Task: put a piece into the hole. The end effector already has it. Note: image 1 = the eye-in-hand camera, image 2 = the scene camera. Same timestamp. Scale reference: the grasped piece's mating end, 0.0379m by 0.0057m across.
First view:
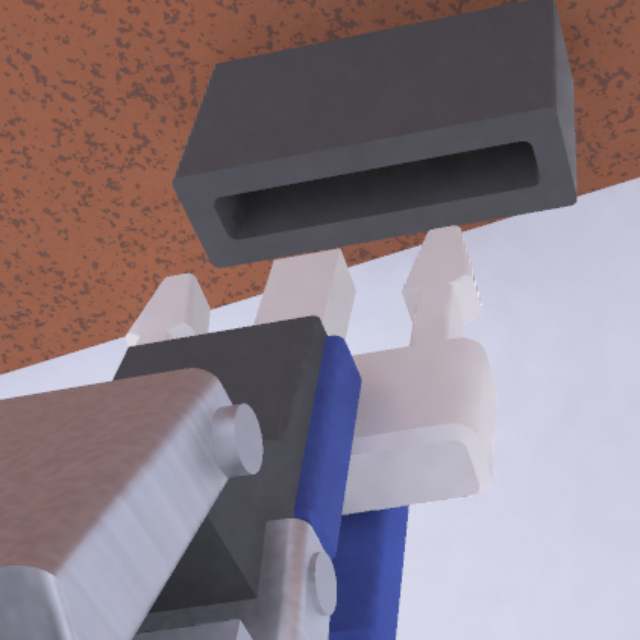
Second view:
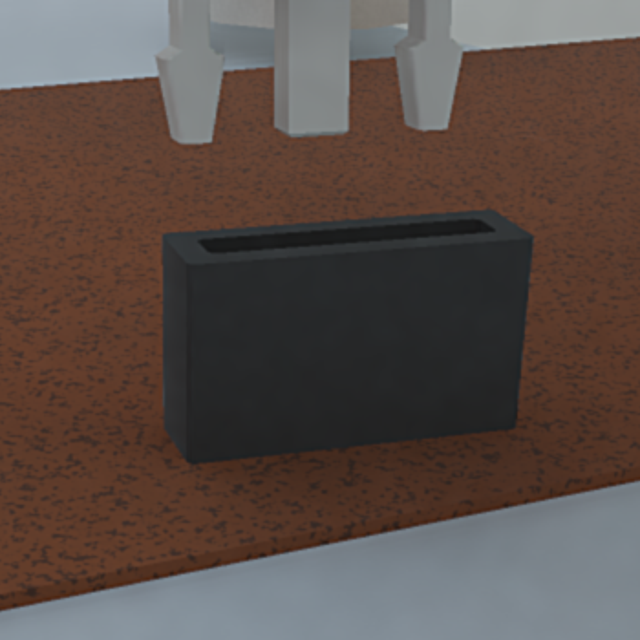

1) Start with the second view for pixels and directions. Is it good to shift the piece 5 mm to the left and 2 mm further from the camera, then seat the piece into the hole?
No. That move goes the wrong way. Swing the piece's tail end 4 degrees nearer to the camera, pivoting on its leading end. Shift the piece 5 mm to the right and 2 mm further from the camera. Then guide it straight in.
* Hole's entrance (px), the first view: (375, 192)
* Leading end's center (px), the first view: (316, 272)
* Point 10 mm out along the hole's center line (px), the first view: (367, 244)
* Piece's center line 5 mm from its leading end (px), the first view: (309, 299)
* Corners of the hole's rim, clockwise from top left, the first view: (210, 199), (530, 139), (542, 184), (230, 241)
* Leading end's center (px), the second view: (310, 132)
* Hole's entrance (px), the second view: (348, 235)
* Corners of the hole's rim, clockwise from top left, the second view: (195, 239), (478, 218), (498, 231), (209, 254)
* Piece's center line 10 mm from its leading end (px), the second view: (311, 48)
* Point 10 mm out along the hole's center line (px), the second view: (352, 157)
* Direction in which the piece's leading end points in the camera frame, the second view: [0.01, 0.92, 0.38]
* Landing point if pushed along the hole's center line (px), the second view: (307, 239)
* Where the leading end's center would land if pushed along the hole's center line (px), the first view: (330, 201)
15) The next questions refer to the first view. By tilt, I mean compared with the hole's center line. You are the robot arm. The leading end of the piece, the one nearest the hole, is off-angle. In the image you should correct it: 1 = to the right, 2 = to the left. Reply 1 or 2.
2
